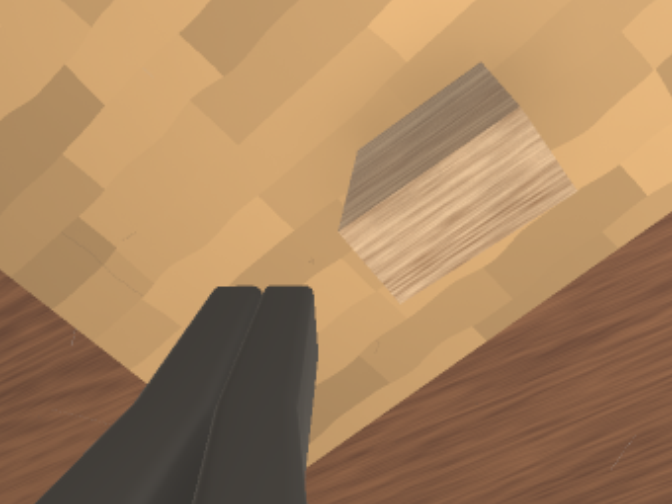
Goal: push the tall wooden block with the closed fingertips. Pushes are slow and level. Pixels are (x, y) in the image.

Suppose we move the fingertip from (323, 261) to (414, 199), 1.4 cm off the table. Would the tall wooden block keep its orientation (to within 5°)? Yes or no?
No
